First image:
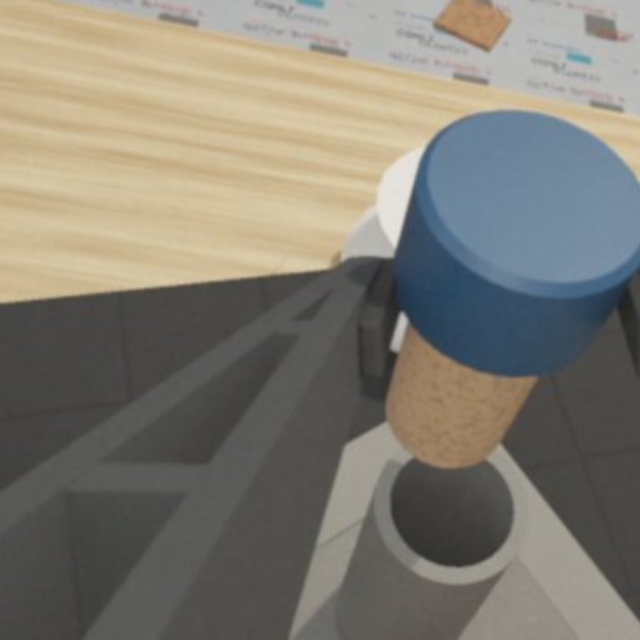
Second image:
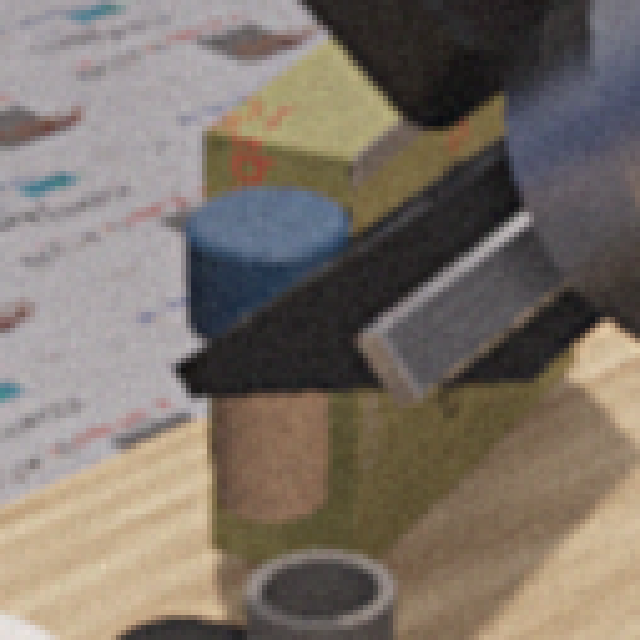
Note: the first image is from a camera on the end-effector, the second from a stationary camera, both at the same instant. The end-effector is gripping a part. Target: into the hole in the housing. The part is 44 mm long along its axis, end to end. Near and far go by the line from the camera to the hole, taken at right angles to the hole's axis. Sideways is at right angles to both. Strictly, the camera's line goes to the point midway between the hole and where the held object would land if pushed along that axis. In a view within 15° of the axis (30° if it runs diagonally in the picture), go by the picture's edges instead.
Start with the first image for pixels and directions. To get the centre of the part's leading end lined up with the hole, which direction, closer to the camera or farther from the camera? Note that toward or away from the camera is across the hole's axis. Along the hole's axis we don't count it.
Closer
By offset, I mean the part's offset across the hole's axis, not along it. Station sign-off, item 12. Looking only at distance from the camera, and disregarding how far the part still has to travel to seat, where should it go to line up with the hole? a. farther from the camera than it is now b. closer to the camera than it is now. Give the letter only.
b
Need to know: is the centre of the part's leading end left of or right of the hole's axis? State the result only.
Left
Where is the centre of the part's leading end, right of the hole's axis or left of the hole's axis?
Left
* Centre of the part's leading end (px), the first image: (446, 411)
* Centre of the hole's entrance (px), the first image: (452, 504)
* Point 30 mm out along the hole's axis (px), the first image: (505, 399)
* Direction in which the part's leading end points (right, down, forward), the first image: [-0.24, 0.61, 0.75]
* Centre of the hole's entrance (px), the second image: (320, 589)
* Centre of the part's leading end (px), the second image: (271, 494)
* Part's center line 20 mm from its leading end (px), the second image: (269, 372)
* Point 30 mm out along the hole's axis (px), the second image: (318, 407)
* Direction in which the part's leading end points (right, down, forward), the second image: [-0.02, 0.95, 0.31]
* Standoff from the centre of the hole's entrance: 15.2 mm
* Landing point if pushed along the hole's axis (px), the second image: (272, 585)
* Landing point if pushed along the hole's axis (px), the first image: (425, 462)
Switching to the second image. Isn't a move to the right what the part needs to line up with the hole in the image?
Yes
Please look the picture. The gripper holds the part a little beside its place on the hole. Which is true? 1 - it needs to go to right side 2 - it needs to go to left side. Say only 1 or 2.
1
